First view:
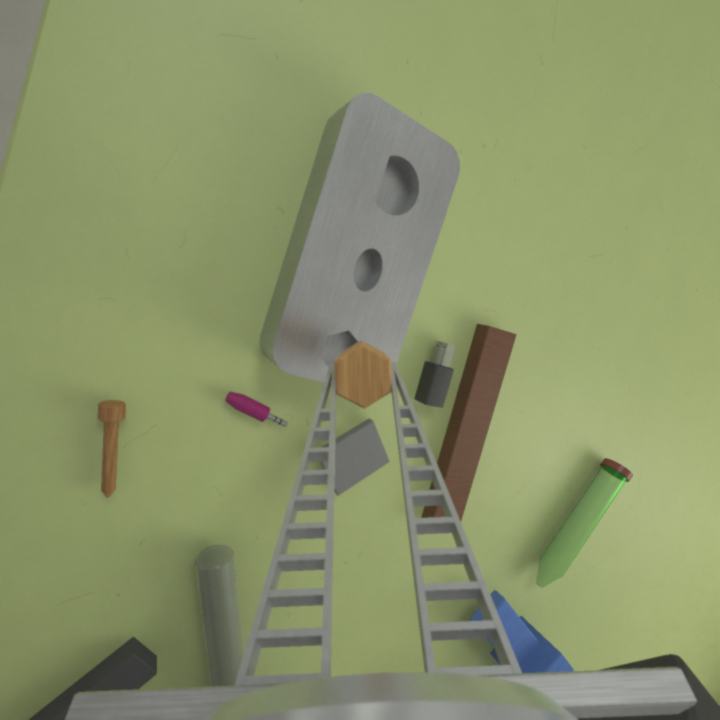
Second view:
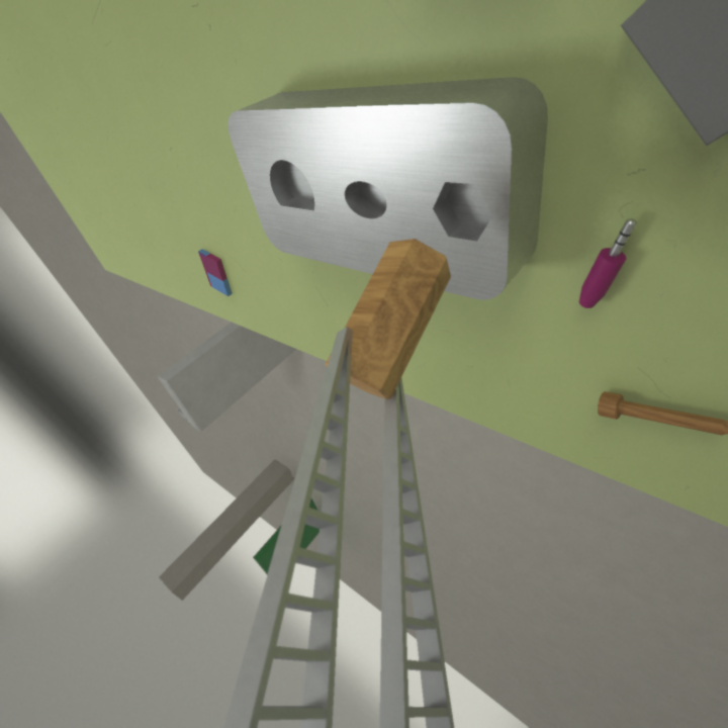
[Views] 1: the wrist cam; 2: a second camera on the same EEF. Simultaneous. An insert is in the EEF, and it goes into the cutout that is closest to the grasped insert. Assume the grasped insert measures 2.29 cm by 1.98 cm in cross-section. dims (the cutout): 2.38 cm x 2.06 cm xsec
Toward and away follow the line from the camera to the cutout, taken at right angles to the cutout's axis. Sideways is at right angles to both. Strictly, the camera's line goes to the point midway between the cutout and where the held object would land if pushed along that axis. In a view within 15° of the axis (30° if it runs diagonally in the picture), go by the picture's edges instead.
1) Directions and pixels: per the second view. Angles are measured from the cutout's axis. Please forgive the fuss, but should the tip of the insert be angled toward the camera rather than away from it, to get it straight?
No
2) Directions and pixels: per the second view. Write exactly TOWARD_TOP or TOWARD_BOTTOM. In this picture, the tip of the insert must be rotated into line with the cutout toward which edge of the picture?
TOWARD_BOTTOM
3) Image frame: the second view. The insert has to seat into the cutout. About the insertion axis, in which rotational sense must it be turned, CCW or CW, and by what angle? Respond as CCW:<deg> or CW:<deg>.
CW:20
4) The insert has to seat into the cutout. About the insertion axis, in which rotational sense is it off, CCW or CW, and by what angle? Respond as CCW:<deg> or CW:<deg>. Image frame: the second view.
CCW:20
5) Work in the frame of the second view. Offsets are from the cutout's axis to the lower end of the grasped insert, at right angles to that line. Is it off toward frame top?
No
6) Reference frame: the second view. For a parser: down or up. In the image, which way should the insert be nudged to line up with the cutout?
up
